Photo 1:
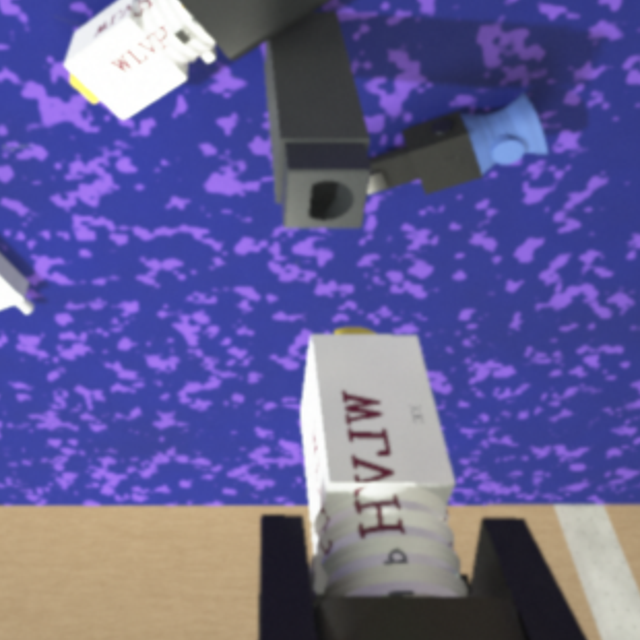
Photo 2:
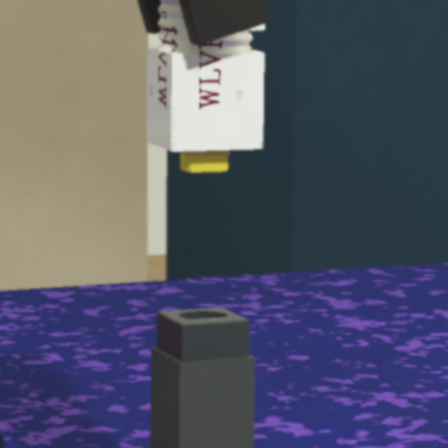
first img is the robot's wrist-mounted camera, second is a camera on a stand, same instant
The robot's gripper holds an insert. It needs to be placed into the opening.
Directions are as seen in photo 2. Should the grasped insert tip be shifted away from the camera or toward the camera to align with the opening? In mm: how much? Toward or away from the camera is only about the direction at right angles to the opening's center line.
0 mm
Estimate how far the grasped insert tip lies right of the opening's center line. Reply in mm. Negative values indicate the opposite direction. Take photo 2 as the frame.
0
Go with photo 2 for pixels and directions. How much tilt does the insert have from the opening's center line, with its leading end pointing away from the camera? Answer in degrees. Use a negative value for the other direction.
0
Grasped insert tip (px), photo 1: (350, 346)
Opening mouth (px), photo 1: (326, 201)
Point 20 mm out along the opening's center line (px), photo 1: (337, 266)
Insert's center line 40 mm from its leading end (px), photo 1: (390, 583)
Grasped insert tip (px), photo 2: (204, 169)
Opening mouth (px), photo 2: (203, 315)
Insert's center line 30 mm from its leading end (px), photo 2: (205, 56)
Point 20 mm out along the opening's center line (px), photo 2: (203, 242)
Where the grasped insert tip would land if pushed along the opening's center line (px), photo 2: (203, 315)
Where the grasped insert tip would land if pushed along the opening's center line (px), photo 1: (326, 201)
